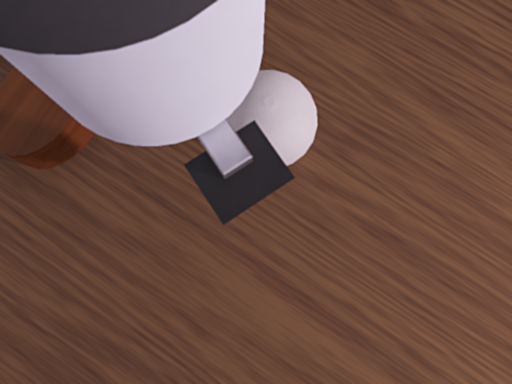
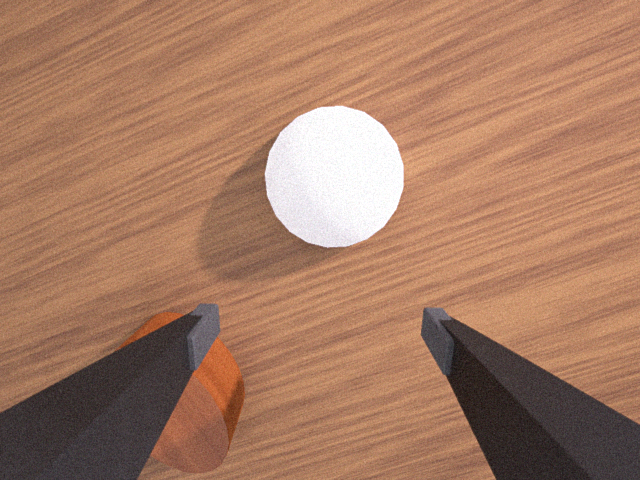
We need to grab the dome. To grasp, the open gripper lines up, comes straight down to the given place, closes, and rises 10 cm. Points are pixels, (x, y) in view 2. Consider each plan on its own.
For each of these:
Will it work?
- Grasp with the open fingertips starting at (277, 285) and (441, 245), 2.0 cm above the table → No
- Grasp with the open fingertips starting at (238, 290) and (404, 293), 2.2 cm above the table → No
